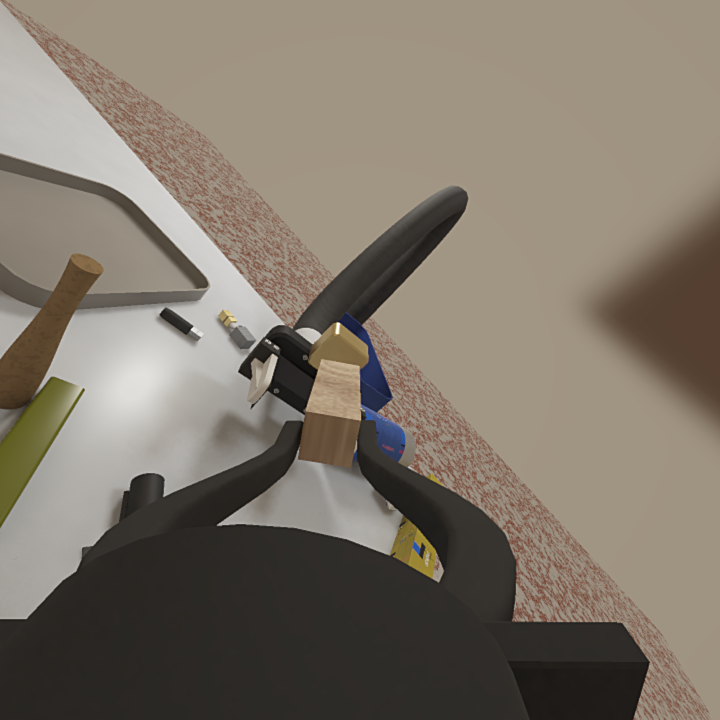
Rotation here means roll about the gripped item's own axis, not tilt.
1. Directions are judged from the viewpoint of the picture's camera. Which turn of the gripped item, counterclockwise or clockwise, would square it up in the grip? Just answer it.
counterclockwise
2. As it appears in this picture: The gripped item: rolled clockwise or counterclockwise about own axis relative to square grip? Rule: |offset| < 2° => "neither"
clockwise
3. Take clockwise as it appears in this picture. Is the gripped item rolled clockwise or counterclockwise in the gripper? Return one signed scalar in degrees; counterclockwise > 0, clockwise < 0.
-12
